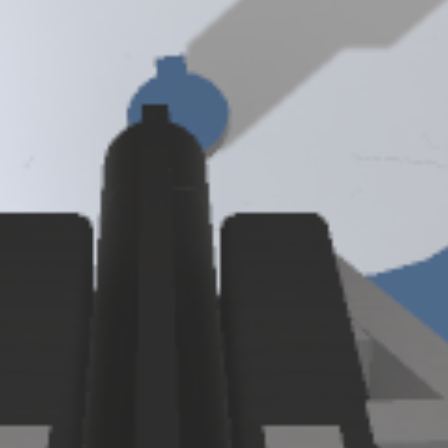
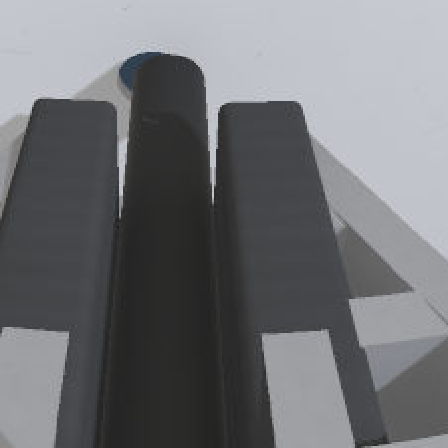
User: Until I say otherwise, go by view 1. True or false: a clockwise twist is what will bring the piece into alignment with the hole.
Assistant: False
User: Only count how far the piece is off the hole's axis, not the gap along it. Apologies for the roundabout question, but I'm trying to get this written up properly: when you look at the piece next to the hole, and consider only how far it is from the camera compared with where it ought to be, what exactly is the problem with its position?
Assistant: It's too far from the camera
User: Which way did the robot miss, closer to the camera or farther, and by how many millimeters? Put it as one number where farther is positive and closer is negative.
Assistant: +2.1 mm
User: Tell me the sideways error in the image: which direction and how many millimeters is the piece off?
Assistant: Left, 1.7 mm
